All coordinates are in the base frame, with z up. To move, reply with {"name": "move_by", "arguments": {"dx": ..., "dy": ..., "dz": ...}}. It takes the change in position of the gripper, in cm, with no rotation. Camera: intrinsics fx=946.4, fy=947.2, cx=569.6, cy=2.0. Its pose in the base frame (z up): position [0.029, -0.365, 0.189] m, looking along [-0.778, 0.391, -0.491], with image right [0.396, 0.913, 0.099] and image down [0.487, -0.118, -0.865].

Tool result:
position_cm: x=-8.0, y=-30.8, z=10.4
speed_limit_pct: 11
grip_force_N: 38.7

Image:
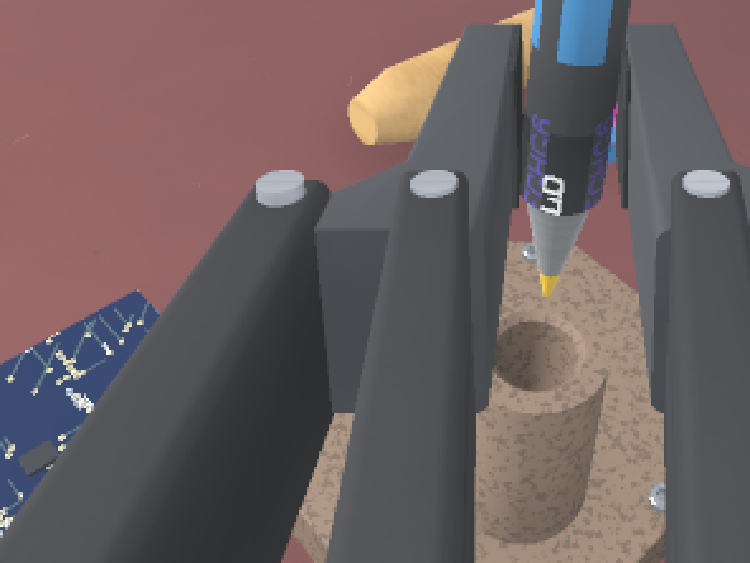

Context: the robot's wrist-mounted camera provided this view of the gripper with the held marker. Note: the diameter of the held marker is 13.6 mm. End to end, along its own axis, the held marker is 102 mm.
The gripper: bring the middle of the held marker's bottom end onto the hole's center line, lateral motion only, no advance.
{"name": "move_by", "arguments": {"dx": -0.2, "dy": 0.0, "dz": 0.0}}
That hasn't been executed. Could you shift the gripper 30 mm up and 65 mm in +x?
{"name": "move_by", "arguments": {"dx": 6.5, "dy": 0.0, "dz": 3.0}}
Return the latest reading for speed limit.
11%
